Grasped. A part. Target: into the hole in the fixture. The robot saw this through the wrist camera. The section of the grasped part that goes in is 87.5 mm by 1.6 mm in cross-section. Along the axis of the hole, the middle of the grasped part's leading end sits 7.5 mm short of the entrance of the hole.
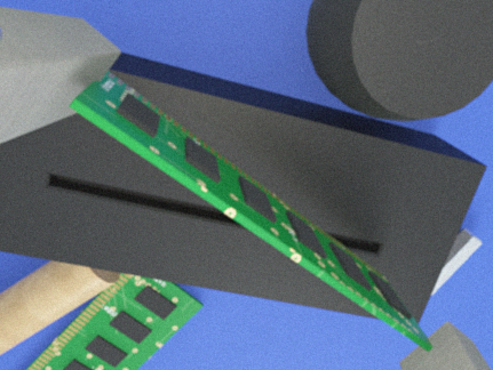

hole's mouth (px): [224, 217]
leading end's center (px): [262, 189]
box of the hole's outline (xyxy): [50, 175, 379, 254]
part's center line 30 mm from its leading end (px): [287, 249]
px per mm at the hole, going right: 3.8
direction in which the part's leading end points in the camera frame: [-0.19, -0.37, 0.91]
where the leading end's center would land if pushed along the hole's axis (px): [261, 179]
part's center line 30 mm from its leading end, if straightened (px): [271, 246]

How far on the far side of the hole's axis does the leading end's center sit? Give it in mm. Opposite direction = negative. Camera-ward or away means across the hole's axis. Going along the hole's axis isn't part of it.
-10.4

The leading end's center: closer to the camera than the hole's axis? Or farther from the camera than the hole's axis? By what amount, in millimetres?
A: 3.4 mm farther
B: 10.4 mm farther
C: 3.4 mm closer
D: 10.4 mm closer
D

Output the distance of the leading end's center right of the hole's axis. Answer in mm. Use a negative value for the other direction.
9.8

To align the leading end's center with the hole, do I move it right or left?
left

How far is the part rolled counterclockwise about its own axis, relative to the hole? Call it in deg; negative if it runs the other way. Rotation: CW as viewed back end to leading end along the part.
-26

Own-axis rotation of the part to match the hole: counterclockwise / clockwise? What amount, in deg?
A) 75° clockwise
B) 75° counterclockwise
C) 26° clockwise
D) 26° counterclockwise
D

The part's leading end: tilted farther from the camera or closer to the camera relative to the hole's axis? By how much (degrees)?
closer, 2°
